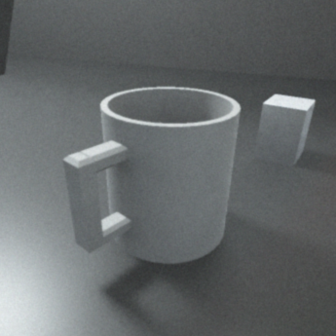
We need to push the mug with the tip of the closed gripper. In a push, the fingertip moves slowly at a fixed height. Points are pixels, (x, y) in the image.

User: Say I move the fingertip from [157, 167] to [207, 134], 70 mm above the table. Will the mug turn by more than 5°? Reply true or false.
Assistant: true
